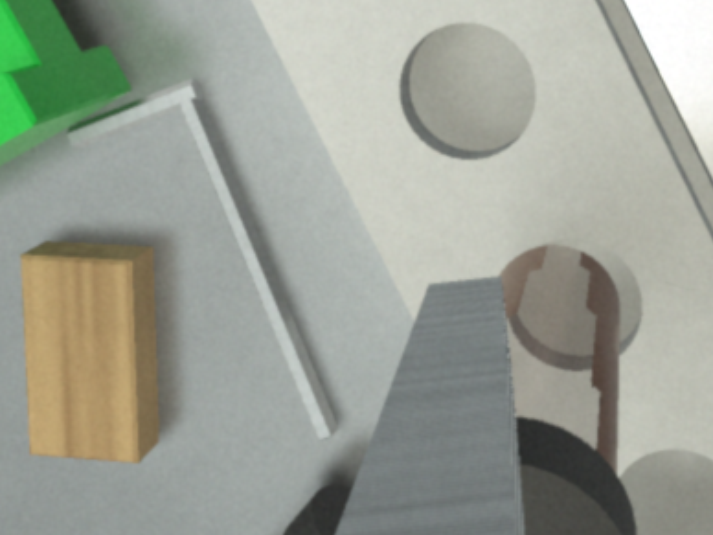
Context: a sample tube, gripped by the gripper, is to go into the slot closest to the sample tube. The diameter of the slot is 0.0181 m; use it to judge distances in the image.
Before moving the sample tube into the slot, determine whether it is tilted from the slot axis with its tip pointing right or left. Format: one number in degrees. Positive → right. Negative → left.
-3
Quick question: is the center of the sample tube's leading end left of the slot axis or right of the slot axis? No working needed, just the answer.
Left
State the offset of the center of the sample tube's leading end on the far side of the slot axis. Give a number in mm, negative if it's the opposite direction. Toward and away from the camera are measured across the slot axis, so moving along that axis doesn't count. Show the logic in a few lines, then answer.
Tip at (555, 306), slot at (573, 305)
Gap along the axis ≈ 15.1 mm
Pushed straight in, it lands at (569, 267)
Its miss has a component of 33.7 px towards the camera
Scale that way ≈ 7.31 px/mm
Offset = 33.7 / 7.31 = 4.6 mm
Final answer: -4.6
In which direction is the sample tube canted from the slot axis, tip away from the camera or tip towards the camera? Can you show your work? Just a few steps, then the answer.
If it were straight, the sample tube would be seen about 21° from end-on
It's seen about 18° from end-on
Its tail end leans 21 - 18 = 3° towards the camera, so its tip points away from the camera
Final answer: Away
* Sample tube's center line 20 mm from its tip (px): (544, 365)
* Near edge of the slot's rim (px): (595, 242)
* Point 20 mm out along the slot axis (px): (554, 362)
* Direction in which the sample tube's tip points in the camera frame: [0.07, -0.10, 0.99]
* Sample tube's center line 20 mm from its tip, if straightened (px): (531, 371)
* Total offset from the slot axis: 5.1 mm
